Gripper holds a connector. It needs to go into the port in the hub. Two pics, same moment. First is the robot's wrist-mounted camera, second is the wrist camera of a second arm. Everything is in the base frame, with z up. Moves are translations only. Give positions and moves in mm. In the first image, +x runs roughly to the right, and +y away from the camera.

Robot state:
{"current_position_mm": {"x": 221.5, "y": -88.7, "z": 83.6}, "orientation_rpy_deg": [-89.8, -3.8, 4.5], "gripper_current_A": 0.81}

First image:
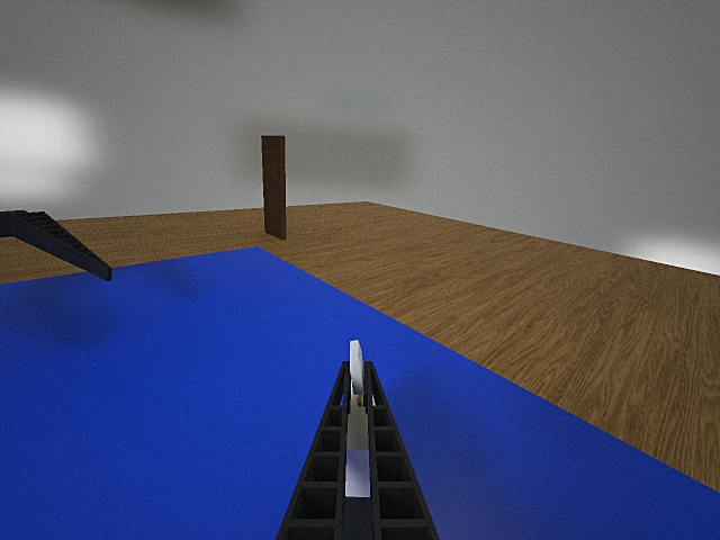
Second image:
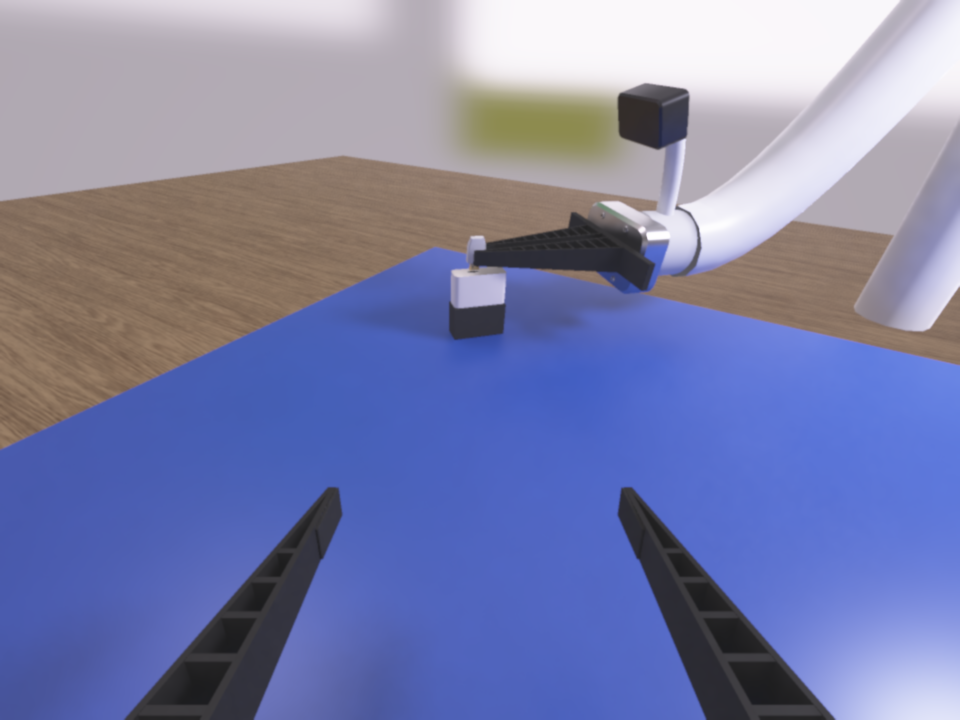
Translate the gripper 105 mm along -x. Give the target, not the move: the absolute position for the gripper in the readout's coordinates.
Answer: {"x": 116.5, "y": -88.7, "z": 83.6}
